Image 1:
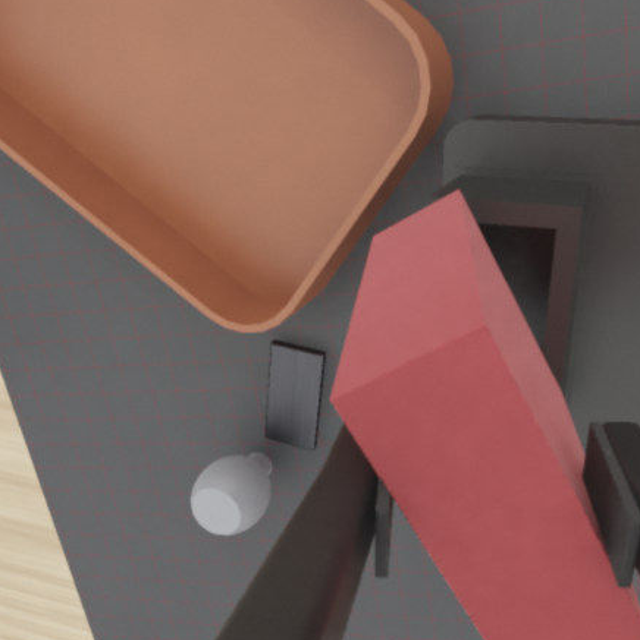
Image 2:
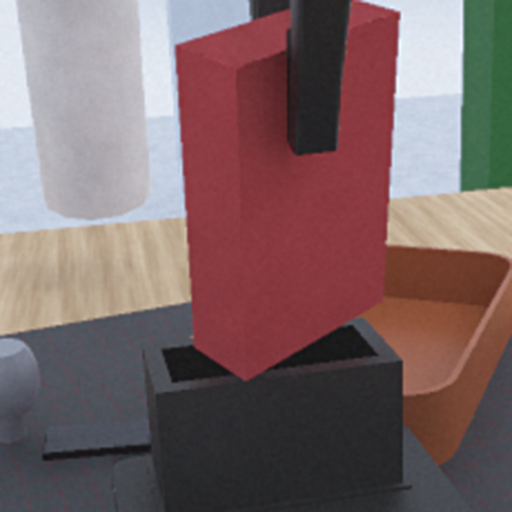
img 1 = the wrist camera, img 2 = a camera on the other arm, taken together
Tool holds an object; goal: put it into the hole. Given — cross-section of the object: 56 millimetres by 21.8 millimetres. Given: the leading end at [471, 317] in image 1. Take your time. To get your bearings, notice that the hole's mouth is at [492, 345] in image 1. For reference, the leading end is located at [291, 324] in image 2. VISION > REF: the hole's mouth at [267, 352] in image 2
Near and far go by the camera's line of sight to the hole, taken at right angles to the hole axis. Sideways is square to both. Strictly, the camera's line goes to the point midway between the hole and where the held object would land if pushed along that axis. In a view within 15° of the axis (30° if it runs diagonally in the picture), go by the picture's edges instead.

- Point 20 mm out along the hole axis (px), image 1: [477, 373]
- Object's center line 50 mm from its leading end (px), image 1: [485, 408]
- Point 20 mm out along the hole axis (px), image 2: [264, 287]
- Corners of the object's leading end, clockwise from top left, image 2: [194, 347], [330, 274], [383, 301], [245, 381]
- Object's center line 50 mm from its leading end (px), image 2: [291, 169]
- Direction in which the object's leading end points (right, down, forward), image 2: [0.02, 0.84, 0.54]
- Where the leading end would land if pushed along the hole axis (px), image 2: [292, 342]
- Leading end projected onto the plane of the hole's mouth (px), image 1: [476, 310]
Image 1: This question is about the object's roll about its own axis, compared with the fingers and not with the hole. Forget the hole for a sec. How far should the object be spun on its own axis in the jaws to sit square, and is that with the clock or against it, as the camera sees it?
30 degrees with the clock
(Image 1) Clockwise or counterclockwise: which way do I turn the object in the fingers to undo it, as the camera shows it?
clockwise
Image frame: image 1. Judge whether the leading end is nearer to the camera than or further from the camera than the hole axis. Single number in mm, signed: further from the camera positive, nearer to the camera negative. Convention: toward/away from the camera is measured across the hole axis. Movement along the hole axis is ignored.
-5.9
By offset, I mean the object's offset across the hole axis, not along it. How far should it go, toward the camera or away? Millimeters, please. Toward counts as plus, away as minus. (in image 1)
-5.9 mm
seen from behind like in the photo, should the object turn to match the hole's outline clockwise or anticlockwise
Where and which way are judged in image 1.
clockwise
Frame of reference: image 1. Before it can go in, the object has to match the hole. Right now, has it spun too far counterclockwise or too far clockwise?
counterclockwise
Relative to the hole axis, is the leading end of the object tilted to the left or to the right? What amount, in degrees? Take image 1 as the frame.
Left, 13°
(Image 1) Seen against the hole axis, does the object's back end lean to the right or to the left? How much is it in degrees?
Right, 13°
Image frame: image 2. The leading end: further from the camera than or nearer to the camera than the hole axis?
Further
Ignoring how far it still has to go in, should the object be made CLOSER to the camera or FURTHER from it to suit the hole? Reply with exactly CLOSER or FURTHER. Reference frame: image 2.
CLOSER
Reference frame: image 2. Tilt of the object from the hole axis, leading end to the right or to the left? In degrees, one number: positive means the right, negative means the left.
-2
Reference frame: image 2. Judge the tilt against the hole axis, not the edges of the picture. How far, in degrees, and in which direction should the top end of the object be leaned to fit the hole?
2° to the left
